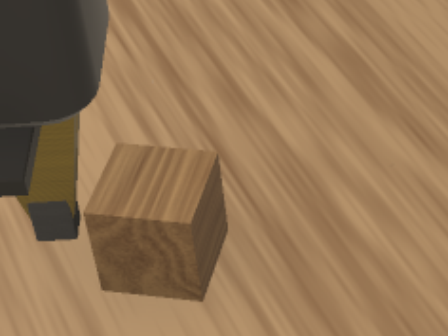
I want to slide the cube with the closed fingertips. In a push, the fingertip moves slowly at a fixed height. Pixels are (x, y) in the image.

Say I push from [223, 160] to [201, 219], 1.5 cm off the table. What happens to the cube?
It slides, and turns clockwise by about 20° (seen from above).
